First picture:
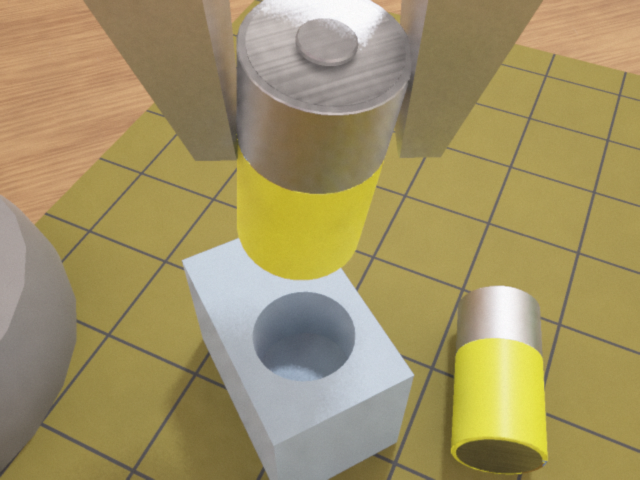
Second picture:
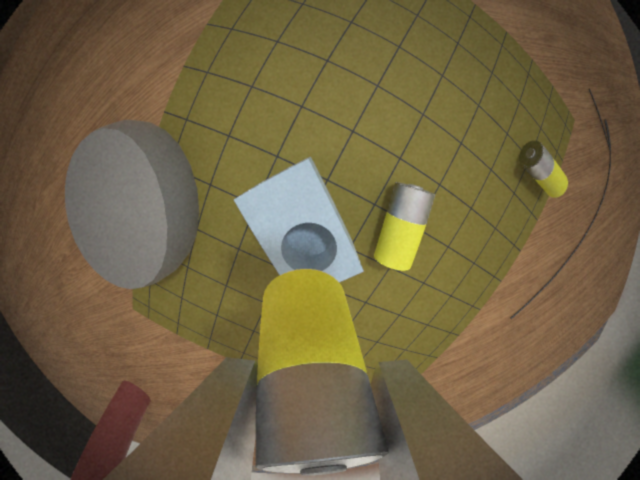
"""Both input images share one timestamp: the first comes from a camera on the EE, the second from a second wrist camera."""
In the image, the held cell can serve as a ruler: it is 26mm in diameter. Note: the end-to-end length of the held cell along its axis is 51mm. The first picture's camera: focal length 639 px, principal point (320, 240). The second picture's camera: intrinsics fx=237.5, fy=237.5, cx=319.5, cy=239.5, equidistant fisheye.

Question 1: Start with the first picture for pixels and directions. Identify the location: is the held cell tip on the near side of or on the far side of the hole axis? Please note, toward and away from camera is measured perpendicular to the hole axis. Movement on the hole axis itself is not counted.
far side

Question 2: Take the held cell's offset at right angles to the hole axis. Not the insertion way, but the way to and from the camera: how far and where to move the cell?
0.9 mm closer to the camera

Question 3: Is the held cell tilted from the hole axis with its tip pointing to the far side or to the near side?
far side

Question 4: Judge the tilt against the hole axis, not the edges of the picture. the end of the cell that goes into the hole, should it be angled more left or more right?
right

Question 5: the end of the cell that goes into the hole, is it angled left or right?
left
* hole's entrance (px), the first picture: (304, 334)
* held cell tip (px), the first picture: (298, 226)
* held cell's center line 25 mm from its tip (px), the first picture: (310, 153)
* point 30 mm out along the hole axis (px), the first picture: (302, 265)
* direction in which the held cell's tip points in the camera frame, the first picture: [-0.11, 0.51, 0.85]
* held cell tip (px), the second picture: (304, 300)
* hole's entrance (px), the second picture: (308, 249)
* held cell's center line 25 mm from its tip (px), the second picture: (310, 369)
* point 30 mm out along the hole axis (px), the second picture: (306, 282)
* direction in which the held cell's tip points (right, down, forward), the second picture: [-0.11, -0.50, 0.86]
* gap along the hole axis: 42.5 mm
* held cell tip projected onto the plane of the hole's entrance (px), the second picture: (307, 247)
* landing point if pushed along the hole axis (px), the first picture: (302, 331)
